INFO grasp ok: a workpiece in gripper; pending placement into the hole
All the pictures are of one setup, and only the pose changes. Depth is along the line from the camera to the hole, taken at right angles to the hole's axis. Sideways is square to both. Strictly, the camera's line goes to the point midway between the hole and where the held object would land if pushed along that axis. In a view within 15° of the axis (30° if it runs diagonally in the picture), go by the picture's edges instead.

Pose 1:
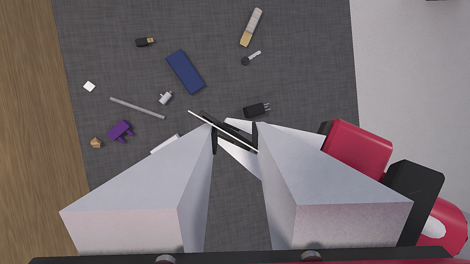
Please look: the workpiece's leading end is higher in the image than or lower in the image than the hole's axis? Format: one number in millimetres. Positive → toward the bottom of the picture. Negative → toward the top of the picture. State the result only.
4
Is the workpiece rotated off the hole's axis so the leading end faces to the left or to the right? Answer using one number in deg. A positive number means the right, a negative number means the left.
0
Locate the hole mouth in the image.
(225, 130)
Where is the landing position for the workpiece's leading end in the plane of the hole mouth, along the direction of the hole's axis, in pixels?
(230, 134)

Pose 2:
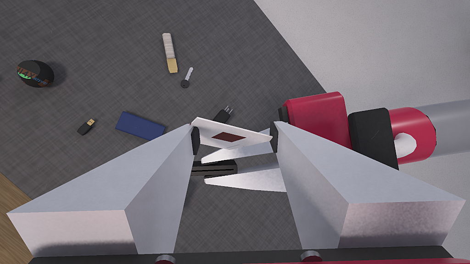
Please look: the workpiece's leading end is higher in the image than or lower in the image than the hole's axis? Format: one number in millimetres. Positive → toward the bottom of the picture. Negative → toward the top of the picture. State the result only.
-28
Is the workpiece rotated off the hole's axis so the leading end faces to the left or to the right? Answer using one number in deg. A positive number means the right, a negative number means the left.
-19
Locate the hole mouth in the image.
(207, 170)
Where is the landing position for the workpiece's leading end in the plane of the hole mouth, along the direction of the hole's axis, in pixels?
(205, 143)

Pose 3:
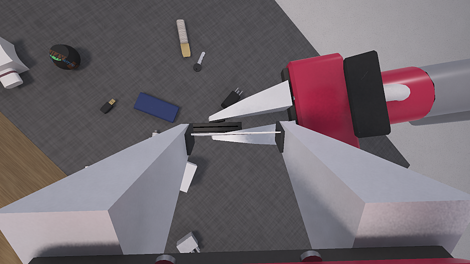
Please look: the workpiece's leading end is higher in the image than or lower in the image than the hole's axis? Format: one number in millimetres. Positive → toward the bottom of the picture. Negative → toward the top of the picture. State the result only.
9
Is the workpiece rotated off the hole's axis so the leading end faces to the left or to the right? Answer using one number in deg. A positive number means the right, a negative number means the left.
-7
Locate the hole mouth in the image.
(214, 126)
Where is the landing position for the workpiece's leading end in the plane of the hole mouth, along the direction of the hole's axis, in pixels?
(227, 134)

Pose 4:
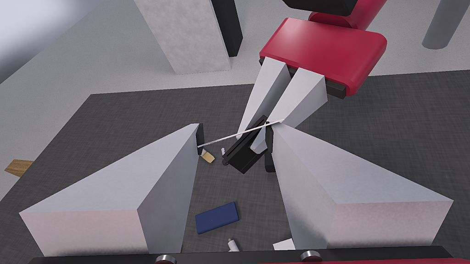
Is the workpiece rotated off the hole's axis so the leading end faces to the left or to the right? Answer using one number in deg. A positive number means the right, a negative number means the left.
-2
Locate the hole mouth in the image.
(245, 137)
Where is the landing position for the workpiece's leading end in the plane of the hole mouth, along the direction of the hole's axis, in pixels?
(242, 139)

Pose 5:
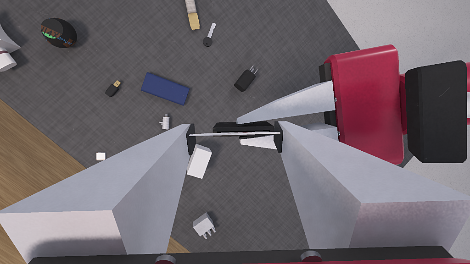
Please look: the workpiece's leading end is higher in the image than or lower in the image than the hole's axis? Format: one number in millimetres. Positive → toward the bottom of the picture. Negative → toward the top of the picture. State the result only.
1
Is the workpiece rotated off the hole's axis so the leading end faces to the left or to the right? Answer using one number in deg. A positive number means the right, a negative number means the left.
0
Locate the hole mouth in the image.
(243, 131)
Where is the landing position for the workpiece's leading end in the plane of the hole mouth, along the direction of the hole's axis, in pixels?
(235, 132)

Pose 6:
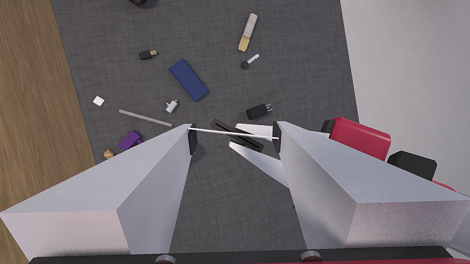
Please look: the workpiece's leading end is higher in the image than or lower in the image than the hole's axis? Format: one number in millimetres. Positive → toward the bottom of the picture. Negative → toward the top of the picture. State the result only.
-1
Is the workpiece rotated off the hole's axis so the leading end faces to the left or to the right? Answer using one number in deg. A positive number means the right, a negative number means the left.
0
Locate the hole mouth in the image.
(237, 135)
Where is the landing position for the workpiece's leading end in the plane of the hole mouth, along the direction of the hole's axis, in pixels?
(234, 134)

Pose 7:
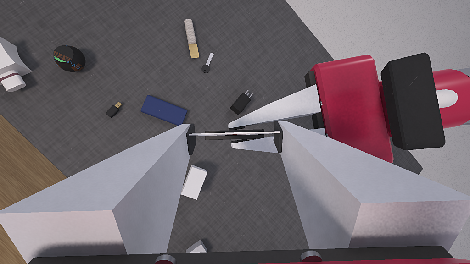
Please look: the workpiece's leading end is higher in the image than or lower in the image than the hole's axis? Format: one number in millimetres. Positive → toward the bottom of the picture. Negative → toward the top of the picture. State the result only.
0
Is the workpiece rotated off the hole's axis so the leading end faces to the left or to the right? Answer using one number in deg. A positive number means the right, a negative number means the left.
0
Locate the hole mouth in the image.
(234, 134)
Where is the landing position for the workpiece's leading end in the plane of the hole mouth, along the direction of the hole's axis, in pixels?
(234, 134)

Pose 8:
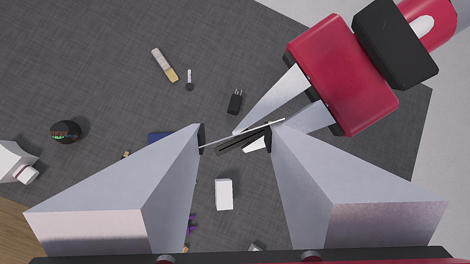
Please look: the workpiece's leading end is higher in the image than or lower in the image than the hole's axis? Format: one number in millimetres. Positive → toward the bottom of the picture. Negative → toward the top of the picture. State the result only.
-6
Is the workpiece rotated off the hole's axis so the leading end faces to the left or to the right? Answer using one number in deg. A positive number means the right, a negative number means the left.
-2
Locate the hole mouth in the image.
(241, 140)
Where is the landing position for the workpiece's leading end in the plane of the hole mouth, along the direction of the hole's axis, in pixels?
(239, 134)
